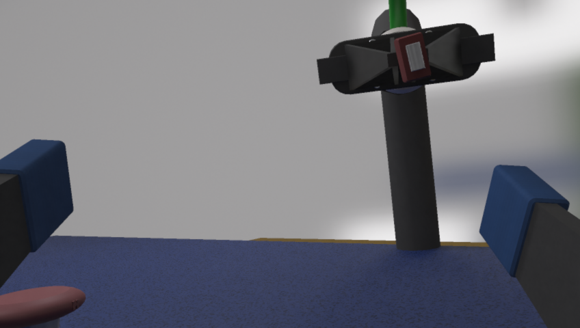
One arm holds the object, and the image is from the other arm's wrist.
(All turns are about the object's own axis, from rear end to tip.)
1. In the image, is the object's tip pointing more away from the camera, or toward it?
Toward
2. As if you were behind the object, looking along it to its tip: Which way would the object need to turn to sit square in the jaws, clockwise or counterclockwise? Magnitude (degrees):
7 degrees counterclockwise
